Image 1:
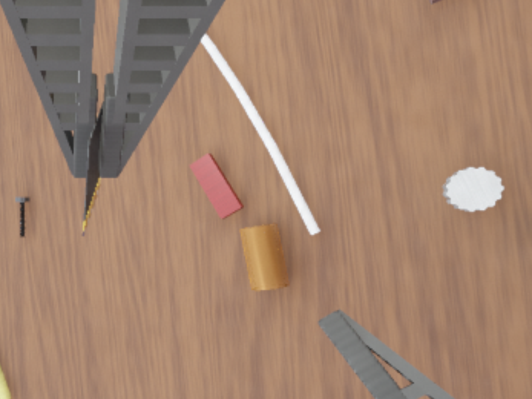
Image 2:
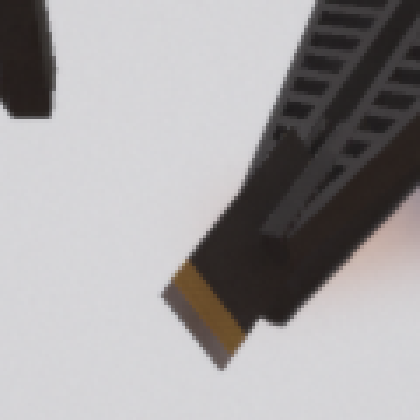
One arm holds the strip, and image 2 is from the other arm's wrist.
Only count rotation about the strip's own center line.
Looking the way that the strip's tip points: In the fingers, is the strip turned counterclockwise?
No
